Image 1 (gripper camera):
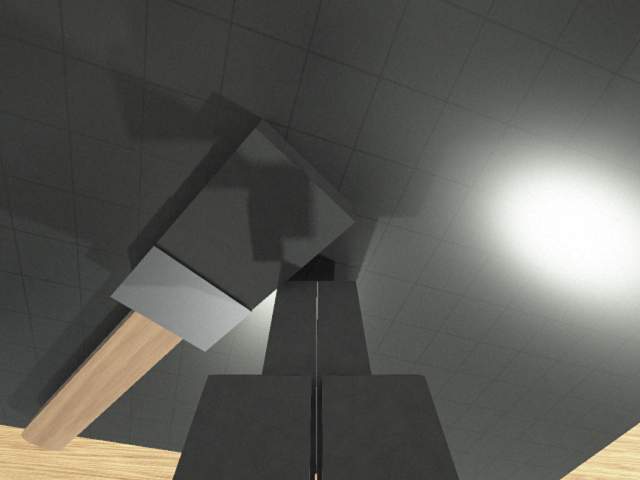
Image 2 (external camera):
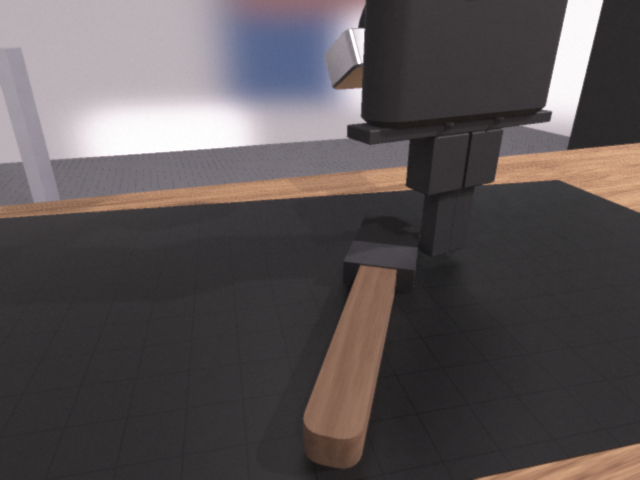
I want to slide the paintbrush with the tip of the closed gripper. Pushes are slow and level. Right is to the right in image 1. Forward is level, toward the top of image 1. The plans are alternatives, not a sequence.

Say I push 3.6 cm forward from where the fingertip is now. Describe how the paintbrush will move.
It slides, and turns counterclockwise by about 15° (seen from above).

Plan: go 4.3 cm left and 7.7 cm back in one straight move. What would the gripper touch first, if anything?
Nothing

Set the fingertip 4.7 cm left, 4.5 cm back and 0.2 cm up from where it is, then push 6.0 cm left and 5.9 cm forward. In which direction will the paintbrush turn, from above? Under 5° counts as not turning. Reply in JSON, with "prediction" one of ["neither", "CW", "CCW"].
{"prediction": "CW"}

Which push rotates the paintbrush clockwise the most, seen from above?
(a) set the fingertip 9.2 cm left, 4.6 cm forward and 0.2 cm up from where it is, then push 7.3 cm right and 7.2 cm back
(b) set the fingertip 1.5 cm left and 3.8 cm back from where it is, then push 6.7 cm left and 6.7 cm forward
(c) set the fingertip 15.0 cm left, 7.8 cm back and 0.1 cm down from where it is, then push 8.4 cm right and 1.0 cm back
(a)

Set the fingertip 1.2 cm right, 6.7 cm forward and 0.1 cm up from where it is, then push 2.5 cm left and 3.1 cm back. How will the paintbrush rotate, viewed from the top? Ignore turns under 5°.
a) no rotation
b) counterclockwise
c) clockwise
a

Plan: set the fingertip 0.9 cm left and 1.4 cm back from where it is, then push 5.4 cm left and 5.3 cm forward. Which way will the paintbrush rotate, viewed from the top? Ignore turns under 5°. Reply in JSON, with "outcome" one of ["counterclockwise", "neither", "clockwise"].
{"outcome": "counterclockwise"}

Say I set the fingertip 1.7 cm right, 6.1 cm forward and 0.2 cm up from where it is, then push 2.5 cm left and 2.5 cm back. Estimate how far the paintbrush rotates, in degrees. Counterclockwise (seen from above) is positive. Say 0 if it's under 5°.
0

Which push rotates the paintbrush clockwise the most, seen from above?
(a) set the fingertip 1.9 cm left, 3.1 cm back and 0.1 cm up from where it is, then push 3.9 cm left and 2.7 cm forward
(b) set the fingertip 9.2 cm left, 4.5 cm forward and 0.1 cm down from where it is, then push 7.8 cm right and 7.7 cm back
(b)
